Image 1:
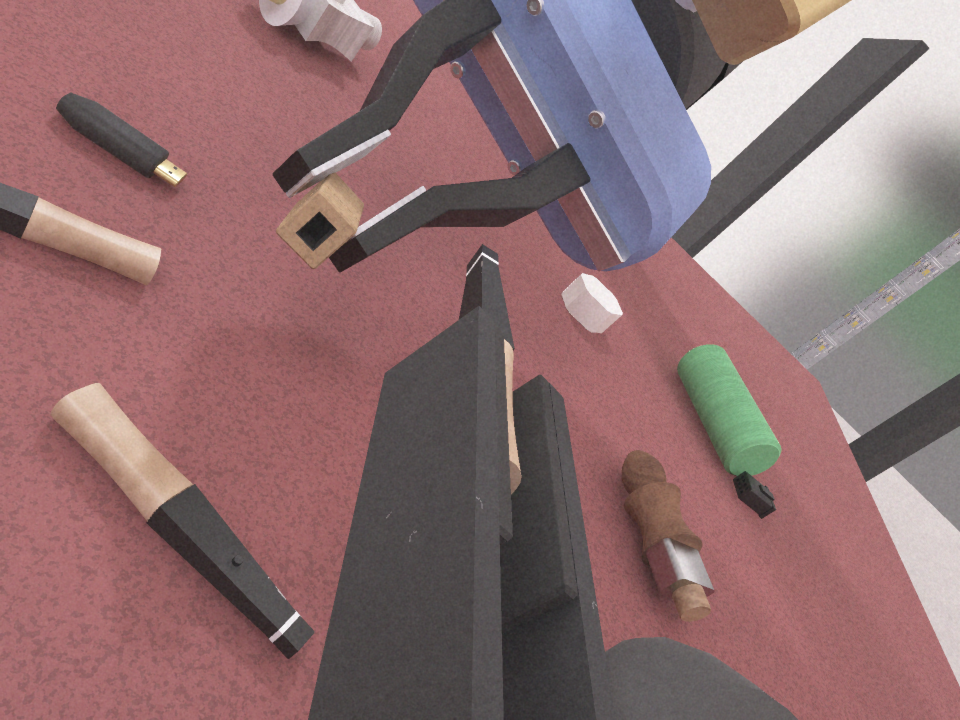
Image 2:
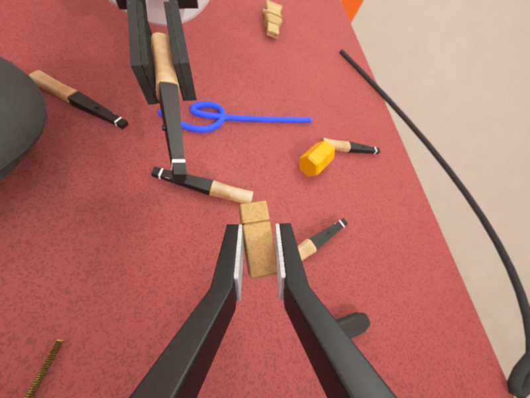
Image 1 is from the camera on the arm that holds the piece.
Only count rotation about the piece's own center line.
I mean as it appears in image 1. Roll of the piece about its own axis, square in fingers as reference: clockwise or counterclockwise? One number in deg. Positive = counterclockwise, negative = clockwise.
17
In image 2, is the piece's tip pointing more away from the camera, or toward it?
Toward
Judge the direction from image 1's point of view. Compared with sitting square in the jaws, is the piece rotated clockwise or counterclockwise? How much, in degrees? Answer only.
Counterclockwise, 17 deg
